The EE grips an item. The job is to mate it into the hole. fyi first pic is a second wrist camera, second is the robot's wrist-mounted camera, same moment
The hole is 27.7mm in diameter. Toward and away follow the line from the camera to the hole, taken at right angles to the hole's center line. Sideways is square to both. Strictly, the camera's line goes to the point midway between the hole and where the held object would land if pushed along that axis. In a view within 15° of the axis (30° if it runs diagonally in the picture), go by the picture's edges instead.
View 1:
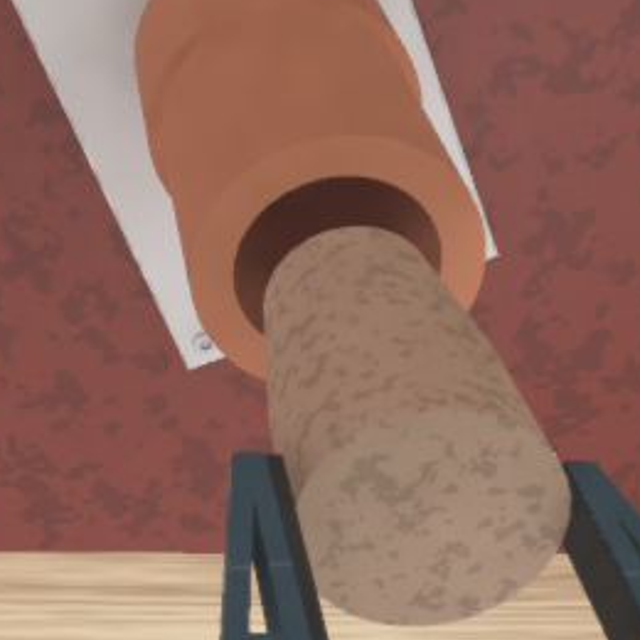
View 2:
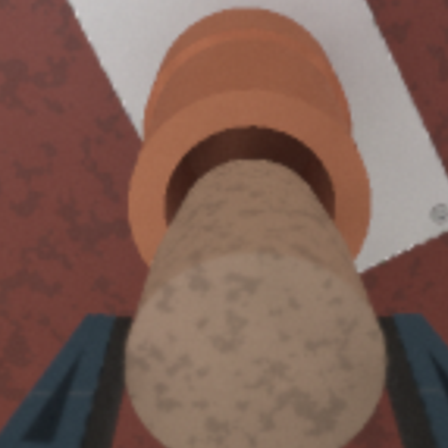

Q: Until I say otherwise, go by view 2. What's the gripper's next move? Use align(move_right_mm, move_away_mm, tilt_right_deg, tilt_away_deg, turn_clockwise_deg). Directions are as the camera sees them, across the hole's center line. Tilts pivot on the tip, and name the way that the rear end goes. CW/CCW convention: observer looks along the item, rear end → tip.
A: align(0.0, 0.0, 0, 0, 0)
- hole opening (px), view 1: (337, 268)
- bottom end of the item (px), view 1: (348, 300)
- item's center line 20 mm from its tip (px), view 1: (380, 388)
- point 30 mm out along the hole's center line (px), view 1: (383, 397)
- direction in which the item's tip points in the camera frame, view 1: [0.00, -0.51, 0.86]
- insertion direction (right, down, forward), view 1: [0.00, -0.51, 0.86]
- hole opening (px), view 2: (250, 208)
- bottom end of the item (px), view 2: (250, 226)
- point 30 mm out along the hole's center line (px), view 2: (253, 286)
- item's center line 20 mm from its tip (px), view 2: (252, 280)
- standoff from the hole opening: 8.2 mm
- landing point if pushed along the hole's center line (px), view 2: (250, 208)
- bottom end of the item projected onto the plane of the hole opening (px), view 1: (337, 268)
